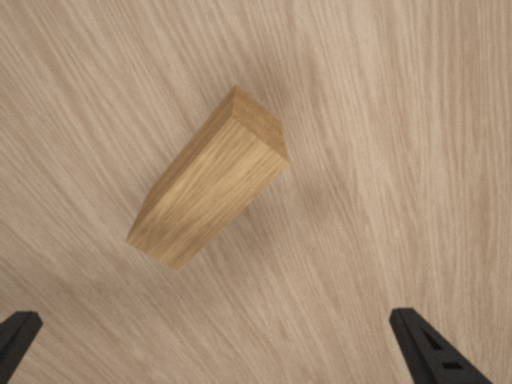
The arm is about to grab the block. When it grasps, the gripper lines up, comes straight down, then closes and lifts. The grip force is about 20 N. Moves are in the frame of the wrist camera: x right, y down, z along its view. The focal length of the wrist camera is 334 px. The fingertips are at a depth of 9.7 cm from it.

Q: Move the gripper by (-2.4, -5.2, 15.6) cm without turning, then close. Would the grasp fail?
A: No.

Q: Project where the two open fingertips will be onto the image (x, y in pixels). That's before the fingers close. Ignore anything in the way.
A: (142, 170) and (275, 170)

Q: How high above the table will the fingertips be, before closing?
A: 2.3 cm
